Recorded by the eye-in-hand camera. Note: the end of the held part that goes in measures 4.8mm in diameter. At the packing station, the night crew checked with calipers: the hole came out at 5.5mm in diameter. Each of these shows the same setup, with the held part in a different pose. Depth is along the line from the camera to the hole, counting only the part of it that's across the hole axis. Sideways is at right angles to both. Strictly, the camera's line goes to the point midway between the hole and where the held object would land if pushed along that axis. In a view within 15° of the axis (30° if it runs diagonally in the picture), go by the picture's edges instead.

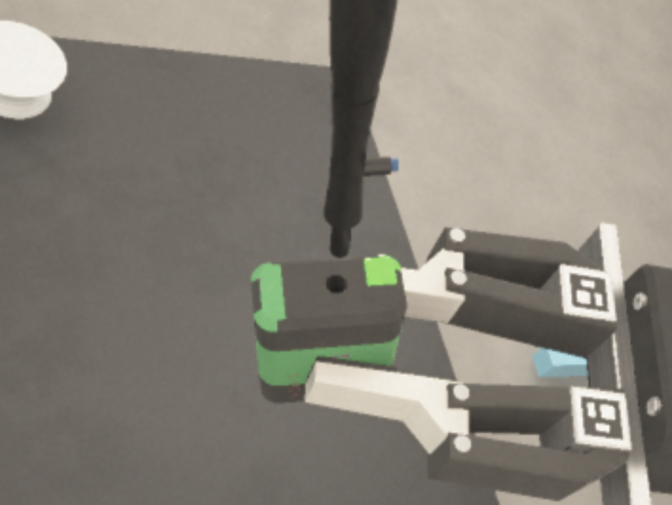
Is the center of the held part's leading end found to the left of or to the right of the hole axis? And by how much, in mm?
0.0 mm
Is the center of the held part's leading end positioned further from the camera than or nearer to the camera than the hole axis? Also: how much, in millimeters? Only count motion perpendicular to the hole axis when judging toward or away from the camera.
0.0 mm

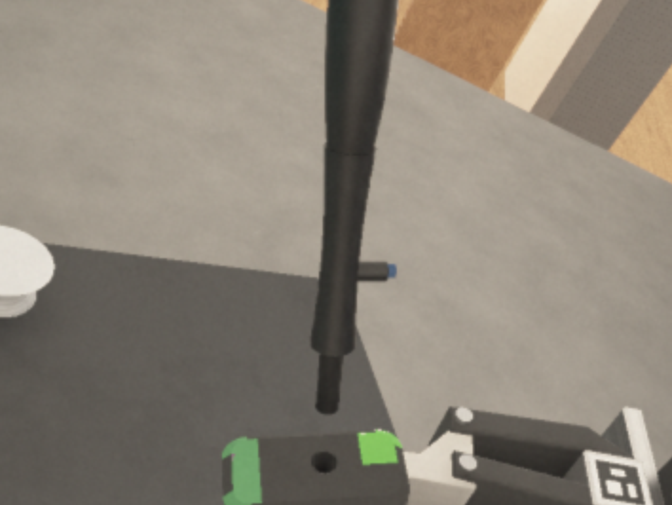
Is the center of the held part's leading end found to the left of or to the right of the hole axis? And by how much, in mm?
left, 0.5 mm
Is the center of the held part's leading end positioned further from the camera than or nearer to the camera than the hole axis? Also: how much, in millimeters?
further, 4.4 mm

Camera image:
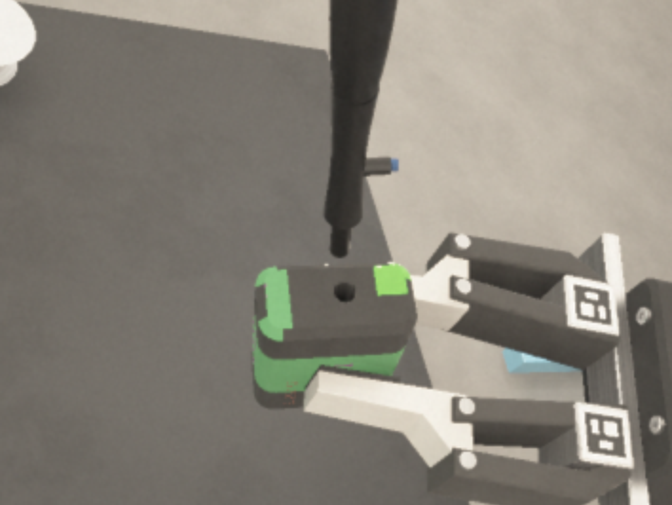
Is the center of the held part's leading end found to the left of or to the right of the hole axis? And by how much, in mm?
left, 3.7 mm
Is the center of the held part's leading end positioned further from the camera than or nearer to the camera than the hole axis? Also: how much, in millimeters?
further, 6.0 mm

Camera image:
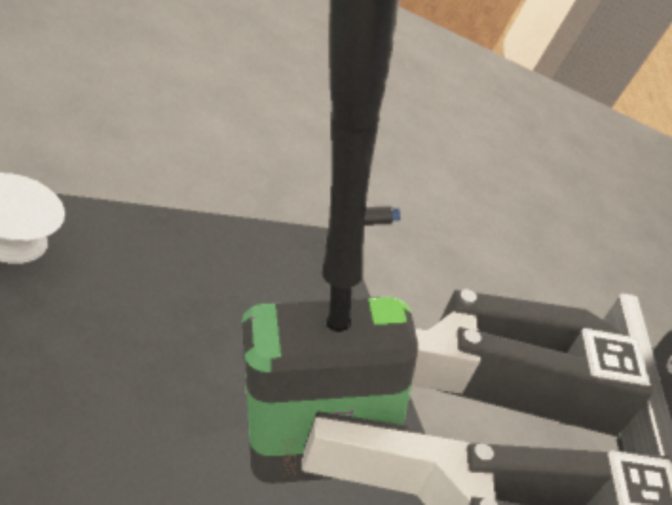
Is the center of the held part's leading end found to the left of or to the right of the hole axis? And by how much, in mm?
right, 0.1 mm
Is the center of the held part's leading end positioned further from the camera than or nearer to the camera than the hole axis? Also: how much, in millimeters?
further, 0.3 mm

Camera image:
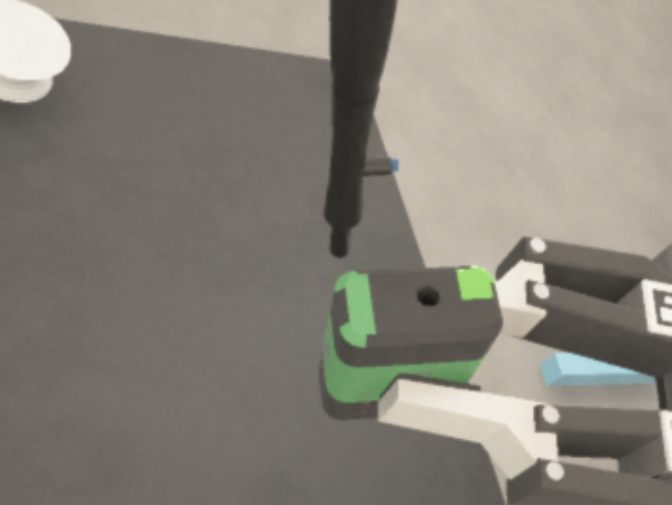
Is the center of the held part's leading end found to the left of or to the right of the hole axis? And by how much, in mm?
left, 23.4 mm
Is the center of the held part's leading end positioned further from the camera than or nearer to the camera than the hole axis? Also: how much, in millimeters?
further, 5.2 mm

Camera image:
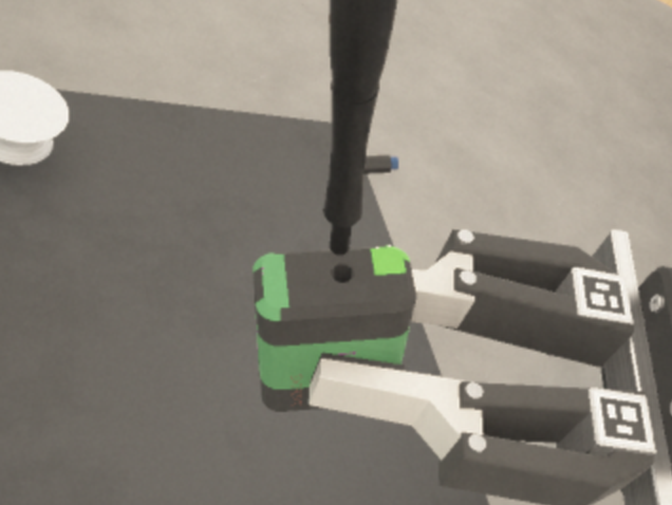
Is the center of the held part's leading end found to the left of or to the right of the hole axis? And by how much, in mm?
left, 1.2 mm
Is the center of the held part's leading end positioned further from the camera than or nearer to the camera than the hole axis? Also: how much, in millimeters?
further, 2.6 mm

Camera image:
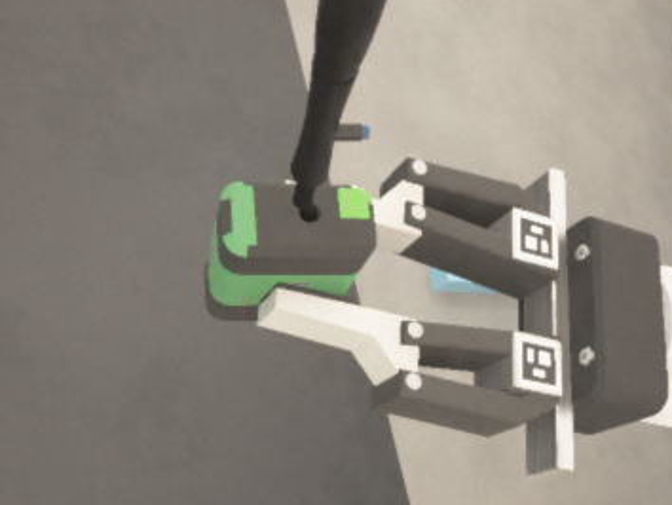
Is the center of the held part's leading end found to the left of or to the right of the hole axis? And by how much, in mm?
left, 2.8 mm
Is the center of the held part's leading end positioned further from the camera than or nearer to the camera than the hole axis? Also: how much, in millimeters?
nearer, 1.3 mm

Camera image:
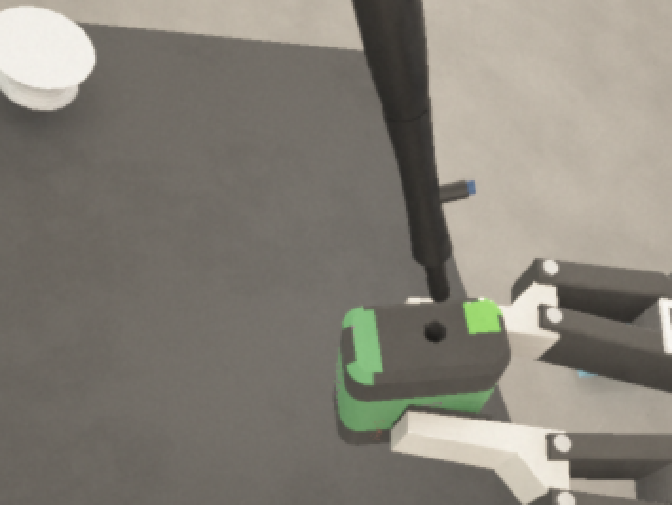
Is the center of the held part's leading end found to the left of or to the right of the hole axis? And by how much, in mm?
left, 1.8 mm
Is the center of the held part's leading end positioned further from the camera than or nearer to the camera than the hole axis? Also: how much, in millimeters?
further, 5.0 mm
